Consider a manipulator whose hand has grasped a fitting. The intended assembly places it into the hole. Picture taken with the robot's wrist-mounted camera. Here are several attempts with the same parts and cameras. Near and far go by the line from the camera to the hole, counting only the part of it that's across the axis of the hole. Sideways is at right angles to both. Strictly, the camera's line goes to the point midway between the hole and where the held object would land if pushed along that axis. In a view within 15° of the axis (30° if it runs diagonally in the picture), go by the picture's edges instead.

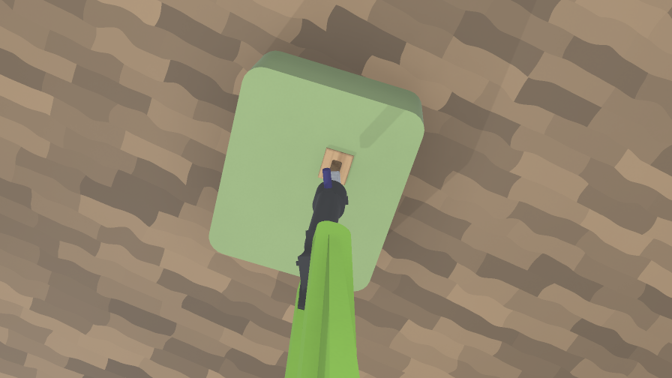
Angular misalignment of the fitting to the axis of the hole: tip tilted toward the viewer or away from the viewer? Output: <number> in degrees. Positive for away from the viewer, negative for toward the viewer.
0
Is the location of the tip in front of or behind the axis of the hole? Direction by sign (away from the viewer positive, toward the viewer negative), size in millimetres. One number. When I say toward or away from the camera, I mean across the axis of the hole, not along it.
1.3
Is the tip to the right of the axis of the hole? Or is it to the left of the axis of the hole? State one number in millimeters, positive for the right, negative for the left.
1.0
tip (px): (335, 177)
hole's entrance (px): (335, 167)
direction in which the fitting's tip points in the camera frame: [0.10, -0.42, 0.90]

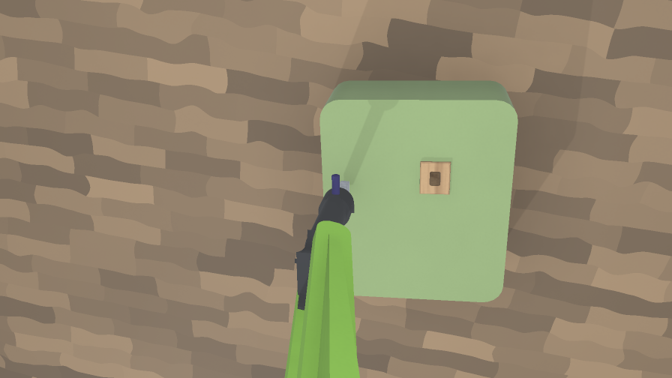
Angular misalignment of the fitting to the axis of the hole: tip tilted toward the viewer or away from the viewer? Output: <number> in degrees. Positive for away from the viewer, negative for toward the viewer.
3
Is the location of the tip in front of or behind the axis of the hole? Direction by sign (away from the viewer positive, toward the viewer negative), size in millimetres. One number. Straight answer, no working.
9.1
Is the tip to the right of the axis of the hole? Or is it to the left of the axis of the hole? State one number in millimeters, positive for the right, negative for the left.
-33.1
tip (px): (345, 187)
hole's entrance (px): (435, 178)
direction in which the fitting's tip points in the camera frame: [0.16, -0.35, 0.92]

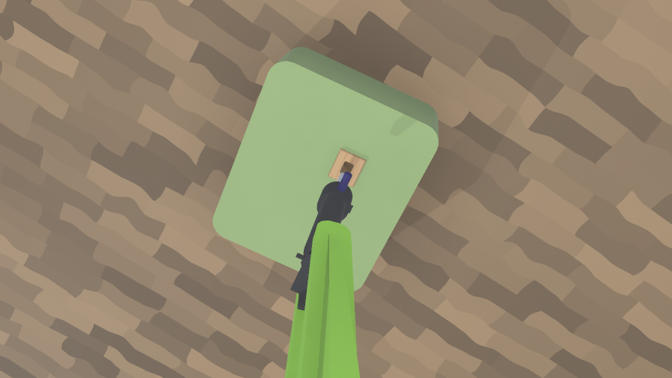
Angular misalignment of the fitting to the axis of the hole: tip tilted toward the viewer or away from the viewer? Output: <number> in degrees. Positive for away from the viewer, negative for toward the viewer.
0
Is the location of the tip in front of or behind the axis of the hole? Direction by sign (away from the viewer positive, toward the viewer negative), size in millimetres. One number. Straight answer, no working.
0.1
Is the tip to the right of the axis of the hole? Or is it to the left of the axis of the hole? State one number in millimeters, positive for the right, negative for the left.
-0.1
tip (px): (342, 179)
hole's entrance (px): (346, 168)
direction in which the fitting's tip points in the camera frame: [0.15, -0.40, 0.90]

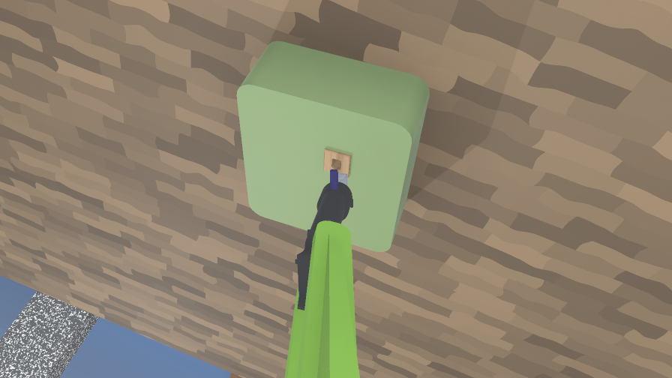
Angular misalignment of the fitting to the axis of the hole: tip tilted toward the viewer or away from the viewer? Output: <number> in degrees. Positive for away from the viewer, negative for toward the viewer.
27
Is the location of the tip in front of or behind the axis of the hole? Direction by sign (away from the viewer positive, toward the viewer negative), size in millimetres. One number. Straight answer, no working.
-9.2
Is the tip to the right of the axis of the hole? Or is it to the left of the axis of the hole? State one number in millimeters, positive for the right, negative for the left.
4.8
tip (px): (342, 179)
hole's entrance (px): (336, 164)
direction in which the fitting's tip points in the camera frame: [0.15, -0.40, 0.90]

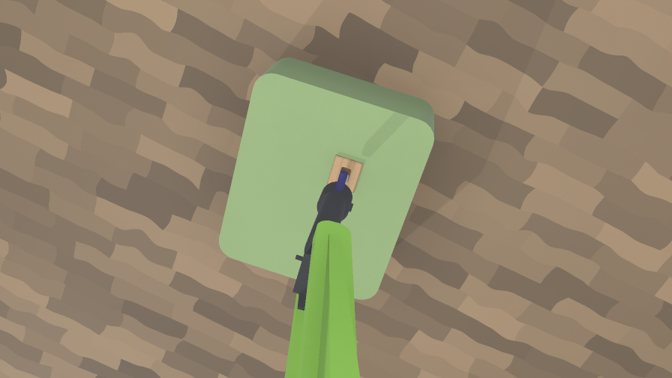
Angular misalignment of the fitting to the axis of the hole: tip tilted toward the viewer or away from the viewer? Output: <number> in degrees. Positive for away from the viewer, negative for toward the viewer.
0
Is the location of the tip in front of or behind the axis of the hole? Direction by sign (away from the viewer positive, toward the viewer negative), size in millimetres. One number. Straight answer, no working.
0.0
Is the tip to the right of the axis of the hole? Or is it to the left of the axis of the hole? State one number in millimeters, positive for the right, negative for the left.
0.0
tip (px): (342, 179)
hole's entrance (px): (344, 174)
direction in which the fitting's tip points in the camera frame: [0.15, -0.40, 0.90]

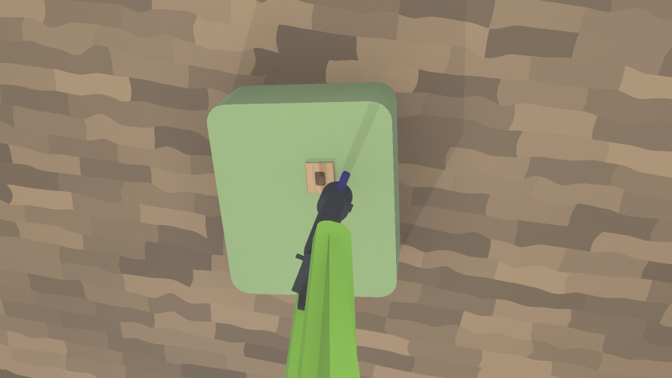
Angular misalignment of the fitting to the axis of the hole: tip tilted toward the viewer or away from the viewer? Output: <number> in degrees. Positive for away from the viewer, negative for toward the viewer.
0
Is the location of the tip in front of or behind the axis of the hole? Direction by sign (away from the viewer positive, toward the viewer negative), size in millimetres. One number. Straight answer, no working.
-3.8
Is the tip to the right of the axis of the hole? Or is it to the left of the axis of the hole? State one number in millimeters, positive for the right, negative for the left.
8.2
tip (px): (343, 179)
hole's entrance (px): (320, 178)
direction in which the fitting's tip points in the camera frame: [0.15, -0.40, 0.90]

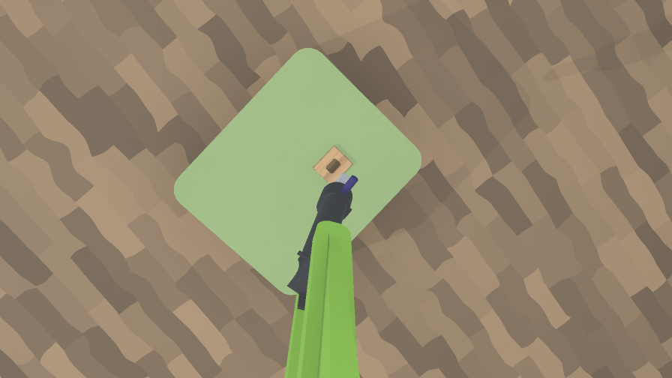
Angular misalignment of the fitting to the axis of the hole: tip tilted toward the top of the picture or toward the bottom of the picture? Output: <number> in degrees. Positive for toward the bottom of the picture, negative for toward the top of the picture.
-15
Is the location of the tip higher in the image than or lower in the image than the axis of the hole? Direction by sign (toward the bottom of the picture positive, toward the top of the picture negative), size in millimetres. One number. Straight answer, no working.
2.9
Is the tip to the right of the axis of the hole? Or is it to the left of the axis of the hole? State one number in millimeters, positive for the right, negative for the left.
1.5
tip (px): (342, 179)
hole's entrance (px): (333, 166)
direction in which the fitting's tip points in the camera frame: [0.15, -0.40, 0.90]

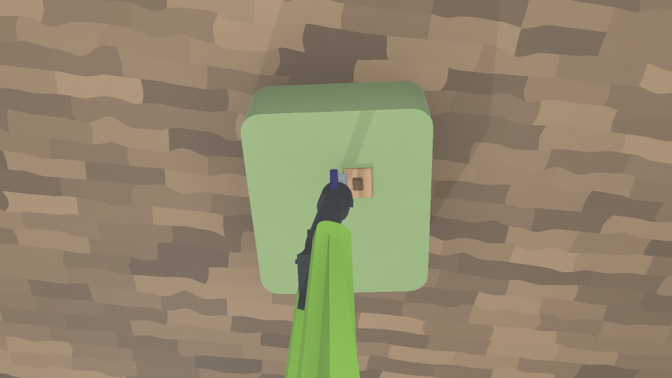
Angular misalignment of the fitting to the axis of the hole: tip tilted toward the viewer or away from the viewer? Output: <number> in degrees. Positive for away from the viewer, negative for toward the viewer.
6
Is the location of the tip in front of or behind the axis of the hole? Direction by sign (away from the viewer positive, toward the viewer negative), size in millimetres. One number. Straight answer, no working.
-2.4
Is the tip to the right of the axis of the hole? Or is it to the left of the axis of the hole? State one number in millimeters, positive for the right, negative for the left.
-5.8
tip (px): (342, 179)
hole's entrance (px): (357, 184)
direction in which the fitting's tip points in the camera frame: [0.15, -0.40, 0.90]
